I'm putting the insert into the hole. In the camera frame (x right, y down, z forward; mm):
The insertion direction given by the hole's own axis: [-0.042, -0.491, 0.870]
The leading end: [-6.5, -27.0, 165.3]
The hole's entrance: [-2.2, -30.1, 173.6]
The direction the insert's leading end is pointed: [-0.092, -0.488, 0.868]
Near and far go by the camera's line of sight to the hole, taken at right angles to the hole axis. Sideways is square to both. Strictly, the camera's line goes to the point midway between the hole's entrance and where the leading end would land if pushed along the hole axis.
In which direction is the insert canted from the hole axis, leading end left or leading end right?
Left

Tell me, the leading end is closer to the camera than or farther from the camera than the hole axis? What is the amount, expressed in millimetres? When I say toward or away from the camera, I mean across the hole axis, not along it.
1.5 mm closer

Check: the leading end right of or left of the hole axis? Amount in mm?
4.6 mm left
